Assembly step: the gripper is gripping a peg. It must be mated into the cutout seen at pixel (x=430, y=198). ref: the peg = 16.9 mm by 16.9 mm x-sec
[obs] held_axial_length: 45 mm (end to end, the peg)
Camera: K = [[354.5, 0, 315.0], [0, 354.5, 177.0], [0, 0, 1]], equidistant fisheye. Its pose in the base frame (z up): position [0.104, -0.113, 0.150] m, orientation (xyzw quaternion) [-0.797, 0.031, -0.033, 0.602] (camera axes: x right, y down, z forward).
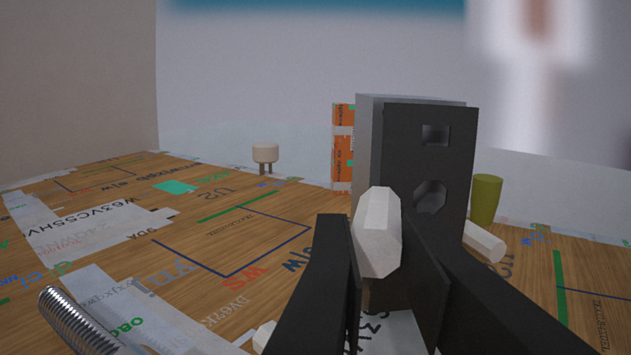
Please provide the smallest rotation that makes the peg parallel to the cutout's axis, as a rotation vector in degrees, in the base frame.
[0, 0, 17]

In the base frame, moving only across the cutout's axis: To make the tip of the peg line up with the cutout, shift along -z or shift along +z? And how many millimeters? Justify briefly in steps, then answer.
Move right ≈ 25.8 mm, along [1.00, 0.00, 0.01]
Move toward the bottom of the picture ≈ -0.1 mm, along [0.01, 0.00, -1.00]
z: 25.8 × 0.01 + -0.1 × -1.0 = 0.4 mm
So: +z, 0.4 mm

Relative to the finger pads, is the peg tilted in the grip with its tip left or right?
right

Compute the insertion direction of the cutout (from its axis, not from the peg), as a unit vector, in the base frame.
[0.00, 1.00, 0.00]

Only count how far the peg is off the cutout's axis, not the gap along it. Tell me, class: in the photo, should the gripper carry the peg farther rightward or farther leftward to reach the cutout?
It should carry it farther rightward.

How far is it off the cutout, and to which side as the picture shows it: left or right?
25.8 mm to the left

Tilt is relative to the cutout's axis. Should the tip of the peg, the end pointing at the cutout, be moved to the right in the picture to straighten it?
No
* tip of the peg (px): (379, 205)
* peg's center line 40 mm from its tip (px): (374, 247)
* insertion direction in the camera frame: [-0.09, -0.27, 0.96]
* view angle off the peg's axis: 20 deg
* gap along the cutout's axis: 5.9 mm
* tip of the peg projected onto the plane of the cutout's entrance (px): (376, 201)
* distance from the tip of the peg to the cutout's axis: 25.8 mm
